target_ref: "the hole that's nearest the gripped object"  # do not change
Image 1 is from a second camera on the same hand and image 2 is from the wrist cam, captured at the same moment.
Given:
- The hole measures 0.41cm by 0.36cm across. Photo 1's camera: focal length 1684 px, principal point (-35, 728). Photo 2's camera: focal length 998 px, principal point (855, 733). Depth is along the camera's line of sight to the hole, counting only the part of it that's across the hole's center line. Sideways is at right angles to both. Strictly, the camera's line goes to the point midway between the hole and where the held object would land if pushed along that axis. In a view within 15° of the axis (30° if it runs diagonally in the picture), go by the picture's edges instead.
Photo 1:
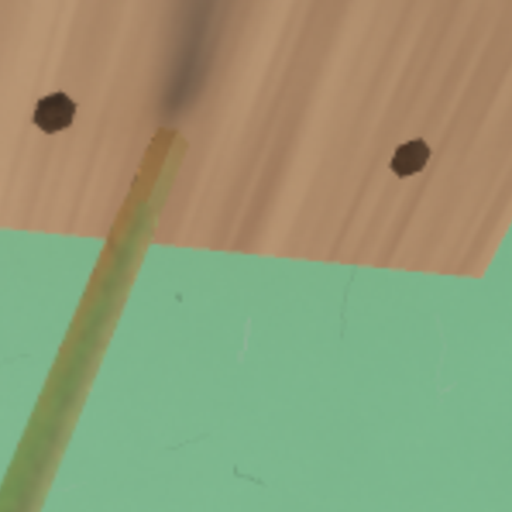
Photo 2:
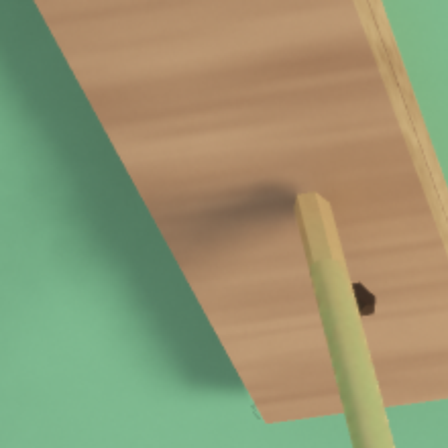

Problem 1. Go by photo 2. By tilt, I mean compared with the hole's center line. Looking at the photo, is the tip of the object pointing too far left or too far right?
It's pointing too far left.
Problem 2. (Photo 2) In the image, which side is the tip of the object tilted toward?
Left
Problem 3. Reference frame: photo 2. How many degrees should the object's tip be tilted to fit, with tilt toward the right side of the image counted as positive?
17°
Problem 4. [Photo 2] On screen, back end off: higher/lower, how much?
Lower, 25°
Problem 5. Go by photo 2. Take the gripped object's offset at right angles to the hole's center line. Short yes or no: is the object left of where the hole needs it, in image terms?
Yes
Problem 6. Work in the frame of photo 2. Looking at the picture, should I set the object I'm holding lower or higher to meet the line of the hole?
lower
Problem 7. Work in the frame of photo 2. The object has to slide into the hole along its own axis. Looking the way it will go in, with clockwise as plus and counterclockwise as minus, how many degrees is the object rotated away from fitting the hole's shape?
+7°
